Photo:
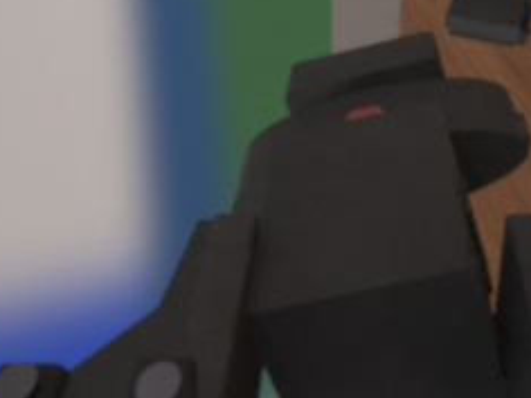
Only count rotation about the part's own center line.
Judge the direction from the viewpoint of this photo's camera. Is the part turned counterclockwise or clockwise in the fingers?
counterclockwise
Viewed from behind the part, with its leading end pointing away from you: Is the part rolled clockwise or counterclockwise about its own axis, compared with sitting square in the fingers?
counterclockwise
